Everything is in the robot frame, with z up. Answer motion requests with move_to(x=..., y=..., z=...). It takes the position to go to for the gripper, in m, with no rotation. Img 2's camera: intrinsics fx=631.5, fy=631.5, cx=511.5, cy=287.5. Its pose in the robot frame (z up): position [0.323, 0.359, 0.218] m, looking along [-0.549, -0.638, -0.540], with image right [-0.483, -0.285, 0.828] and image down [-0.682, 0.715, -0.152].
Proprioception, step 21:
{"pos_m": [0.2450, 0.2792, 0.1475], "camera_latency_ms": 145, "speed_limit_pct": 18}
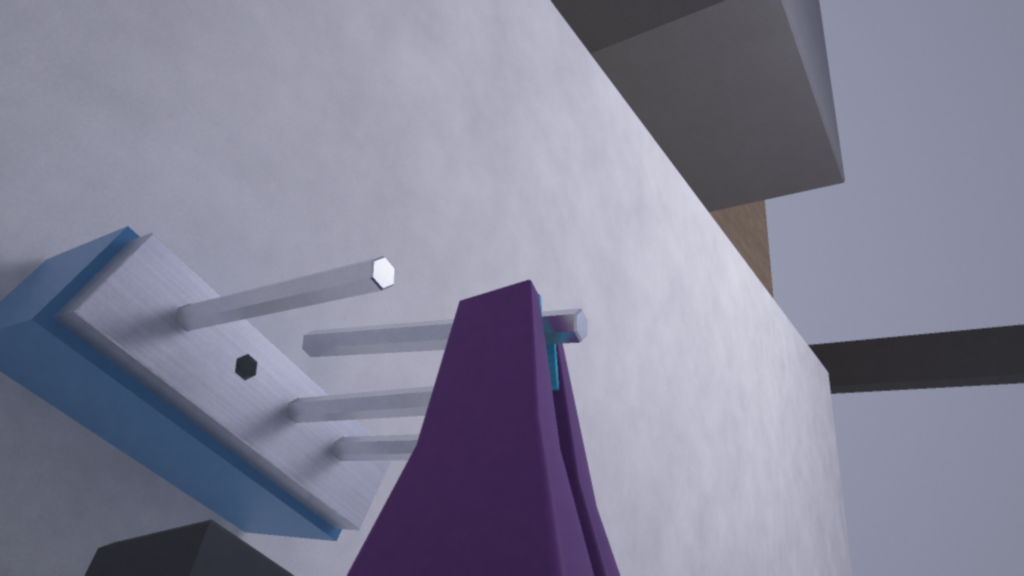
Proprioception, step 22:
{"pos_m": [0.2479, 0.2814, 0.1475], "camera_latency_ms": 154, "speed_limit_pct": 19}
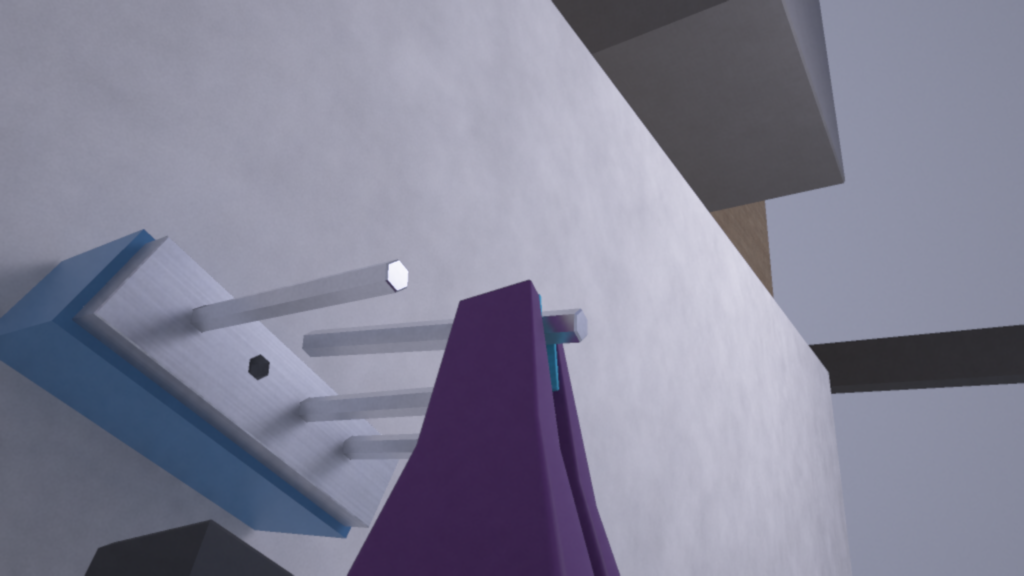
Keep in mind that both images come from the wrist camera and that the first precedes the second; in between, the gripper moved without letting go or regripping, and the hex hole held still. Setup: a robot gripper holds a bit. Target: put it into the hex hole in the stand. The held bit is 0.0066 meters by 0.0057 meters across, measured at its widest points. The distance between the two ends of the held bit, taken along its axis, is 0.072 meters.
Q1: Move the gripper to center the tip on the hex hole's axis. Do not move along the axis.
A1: move_to(x=0.2466, y=0.2857, z=0.1475)

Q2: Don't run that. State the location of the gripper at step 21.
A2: [0.2450, 0.2792, 0.1475]

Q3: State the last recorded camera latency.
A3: 154 ms
